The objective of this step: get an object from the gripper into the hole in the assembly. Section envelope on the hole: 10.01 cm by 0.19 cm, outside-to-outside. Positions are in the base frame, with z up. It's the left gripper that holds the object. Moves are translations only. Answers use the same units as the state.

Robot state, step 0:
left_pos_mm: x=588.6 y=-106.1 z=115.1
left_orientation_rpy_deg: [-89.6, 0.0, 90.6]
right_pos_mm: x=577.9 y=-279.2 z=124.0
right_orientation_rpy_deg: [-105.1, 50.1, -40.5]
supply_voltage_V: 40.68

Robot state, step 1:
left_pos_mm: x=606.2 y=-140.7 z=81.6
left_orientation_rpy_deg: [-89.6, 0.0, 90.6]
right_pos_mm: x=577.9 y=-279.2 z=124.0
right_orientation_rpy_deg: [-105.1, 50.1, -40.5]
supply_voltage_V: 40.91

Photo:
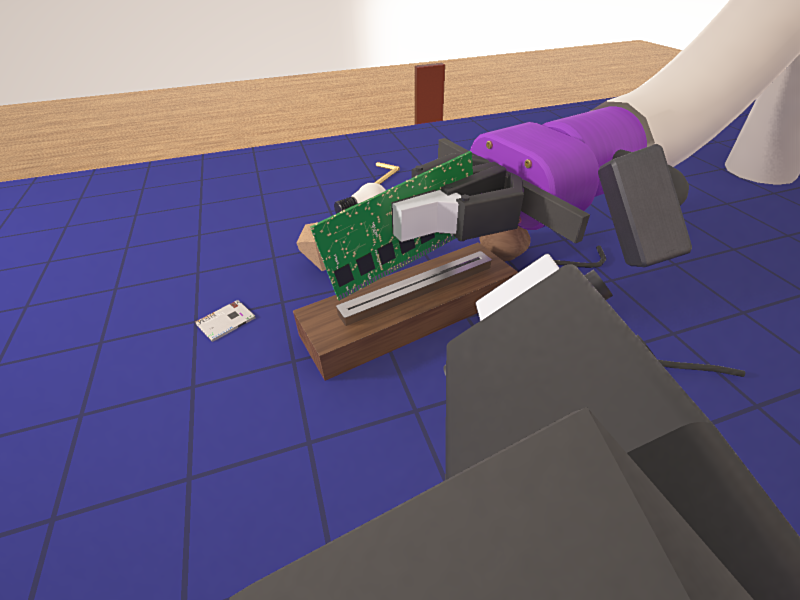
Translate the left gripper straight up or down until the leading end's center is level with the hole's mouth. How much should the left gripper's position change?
x=0.0 y=0.0 z=-17.5
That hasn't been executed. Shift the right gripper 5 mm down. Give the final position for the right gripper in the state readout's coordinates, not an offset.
x=577.9 y=-279.2 z=119.0
